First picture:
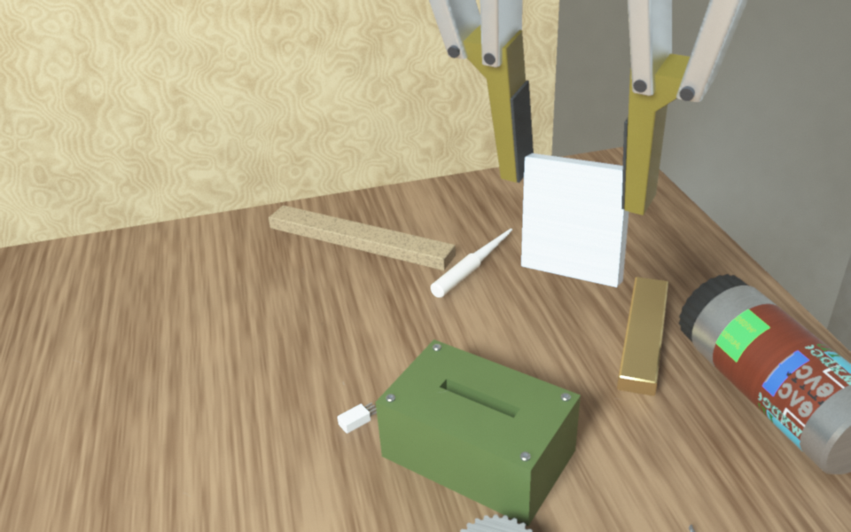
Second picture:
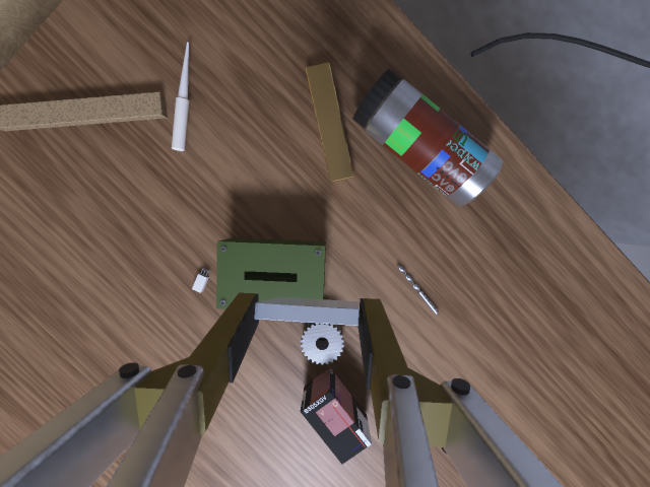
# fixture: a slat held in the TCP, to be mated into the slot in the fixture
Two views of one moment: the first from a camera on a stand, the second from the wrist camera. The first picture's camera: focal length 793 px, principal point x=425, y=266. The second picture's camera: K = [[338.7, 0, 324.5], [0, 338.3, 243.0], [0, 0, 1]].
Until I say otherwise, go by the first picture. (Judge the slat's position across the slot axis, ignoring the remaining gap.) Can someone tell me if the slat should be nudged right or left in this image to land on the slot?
It should be nudged left.
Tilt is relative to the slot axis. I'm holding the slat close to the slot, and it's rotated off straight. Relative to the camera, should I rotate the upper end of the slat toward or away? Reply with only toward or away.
toward
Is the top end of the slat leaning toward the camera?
No
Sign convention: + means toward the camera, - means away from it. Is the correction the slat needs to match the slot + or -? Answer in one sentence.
The correction is -.
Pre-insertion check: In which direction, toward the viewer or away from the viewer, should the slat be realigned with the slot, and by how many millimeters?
Away from the viewer, 15.6 mm
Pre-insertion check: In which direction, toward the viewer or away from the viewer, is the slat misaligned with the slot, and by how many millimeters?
Toward the viewer, 15.6 mm
